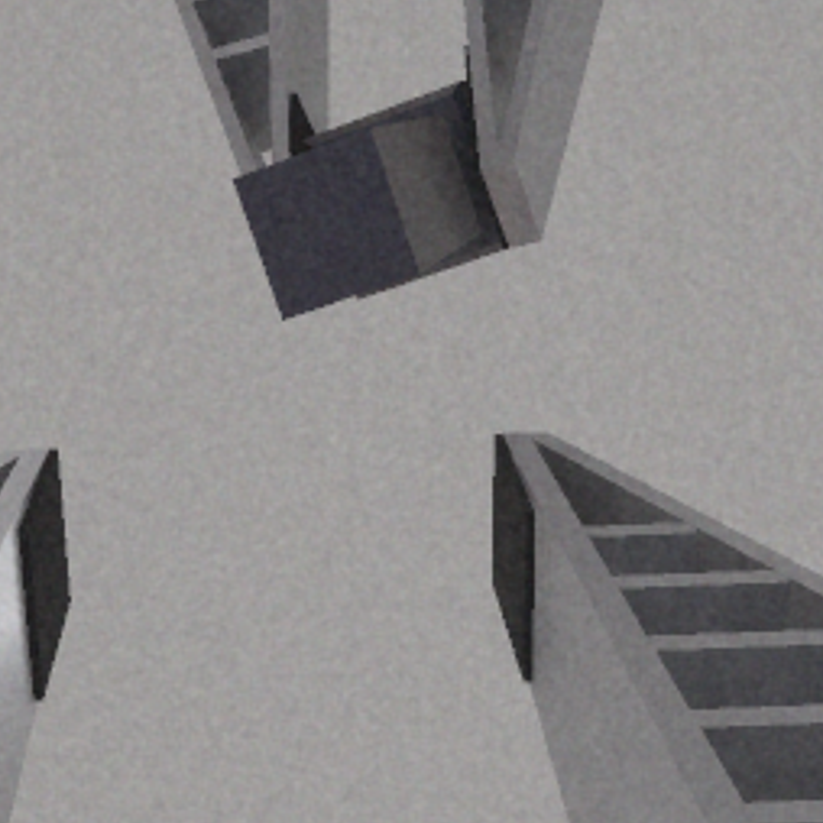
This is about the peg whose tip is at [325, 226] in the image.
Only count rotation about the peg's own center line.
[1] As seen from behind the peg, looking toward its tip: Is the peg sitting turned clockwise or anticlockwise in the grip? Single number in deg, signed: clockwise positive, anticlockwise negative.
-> +5

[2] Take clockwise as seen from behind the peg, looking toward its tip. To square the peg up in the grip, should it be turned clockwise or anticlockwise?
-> anticlockwise

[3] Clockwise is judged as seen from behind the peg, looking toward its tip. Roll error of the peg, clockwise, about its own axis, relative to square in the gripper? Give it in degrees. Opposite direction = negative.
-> +5
